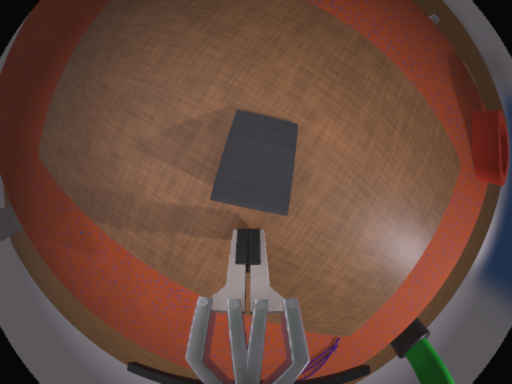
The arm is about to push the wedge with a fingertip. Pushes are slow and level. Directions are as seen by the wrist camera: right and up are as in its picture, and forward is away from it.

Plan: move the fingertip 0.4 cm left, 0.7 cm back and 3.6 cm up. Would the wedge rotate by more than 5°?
Yes

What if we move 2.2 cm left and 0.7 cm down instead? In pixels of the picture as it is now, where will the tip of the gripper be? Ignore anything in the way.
(215, 244)

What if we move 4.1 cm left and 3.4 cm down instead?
(192, 278)

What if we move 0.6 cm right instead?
(258, 235)
